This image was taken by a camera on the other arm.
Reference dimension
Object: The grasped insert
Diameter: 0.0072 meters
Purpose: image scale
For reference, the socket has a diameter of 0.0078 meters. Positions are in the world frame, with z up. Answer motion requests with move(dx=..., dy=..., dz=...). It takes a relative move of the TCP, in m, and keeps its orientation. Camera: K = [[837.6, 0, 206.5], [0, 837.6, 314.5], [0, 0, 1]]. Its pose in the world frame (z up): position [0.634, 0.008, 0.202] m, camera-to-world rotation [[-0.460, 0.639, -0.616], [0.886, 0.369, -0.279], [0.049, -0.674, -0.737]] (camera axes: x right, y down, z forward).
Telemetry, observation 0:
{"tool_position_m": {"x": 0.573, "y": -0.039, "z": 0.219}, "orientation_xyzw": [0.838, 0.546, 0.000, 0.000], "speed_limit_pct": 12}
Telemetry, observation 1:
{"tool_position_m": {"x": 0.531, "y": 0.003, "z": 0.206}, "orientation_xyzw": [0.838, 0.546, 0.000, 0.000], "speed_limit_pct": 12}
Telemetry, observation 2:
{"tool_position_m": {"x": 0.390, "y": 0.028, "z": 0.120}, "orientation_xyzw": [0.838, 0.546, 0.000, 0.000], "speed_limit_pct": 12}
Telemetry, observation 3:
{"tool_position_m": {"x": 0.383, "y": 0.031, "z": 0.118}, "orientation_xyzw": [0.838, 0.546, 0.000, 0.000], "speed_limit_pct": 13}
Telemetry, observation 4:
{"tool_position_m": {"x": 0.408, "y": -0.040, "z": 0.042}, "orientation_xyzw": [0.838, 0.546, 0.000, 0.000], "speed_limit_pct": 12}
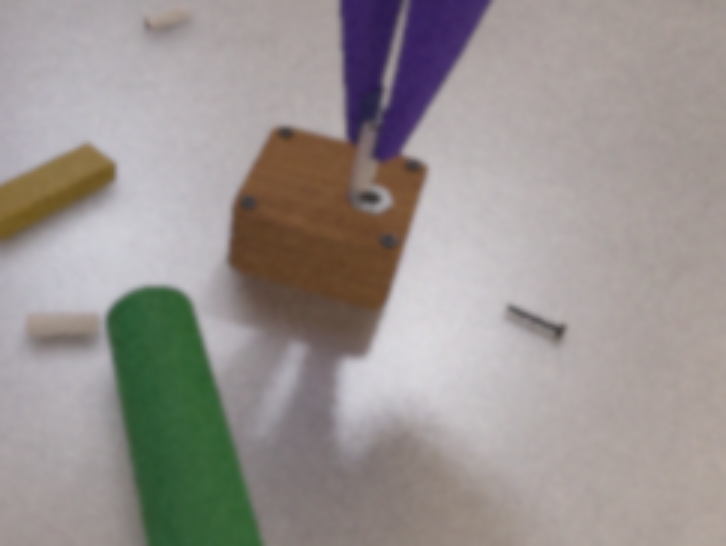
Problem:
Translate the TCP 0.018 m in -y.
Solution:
move(dx=0.000, dy=-0.018, dz=0.000)
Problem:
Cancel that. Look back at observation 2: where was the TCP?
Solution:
{"x": 0.390, "y": 0.028, "z": 0.120}
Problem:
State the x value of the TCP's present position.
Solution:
0.408 m
